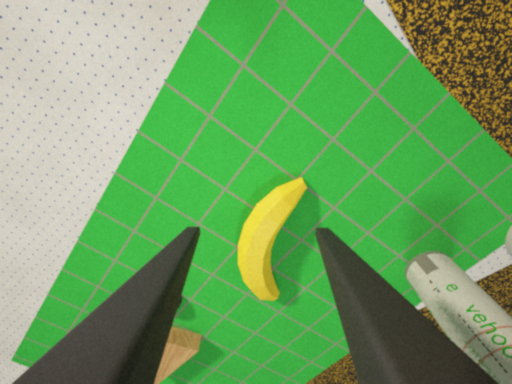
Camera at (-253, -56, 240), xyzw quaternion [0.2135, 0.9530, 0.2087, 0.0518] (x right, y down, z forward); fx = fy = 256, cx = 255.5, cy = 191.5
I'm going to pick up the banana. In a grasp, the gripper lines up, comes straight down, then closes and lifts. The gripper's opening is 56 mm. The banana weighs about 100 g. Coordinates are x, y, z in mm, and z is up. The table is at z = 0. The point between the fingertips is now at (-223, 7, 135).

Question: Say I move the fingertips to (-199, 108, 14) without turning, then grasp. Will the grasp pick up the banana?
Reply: No
